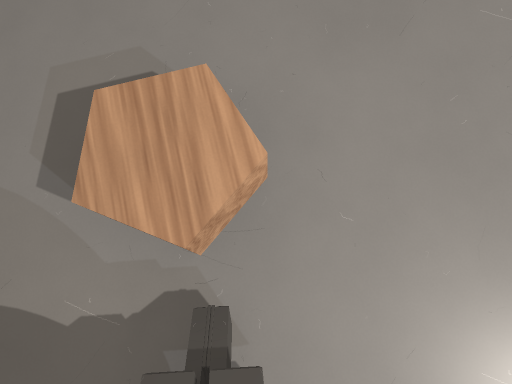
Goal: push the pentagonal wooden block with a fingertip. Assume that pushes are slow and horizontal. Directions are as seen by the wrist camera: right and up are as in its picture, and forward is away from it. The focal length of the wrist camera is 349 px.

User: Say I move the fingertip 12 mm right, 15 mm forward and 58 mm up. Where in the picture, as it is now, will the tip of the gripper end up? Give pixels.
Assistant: [247, 160]

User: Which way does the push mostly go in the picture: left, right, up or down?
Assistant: up

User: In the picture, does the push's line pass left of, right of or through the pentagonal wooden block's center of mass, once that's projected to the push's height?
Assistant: Right of it

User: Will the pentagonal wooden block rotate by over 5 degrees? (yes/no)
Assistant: yes

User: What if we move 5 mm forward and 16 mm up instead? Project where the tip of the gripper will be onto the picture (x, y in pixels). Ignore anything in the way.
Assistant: [215, 267]
